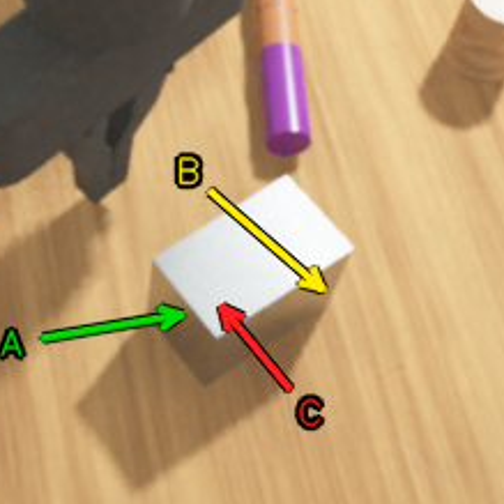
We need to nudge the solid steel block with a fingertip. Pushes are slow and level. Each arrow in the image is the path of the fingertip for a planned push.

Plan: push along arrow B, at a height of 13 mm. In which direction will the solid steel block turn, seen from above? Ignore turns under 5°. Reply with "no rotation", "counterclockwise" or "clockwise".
clockwise
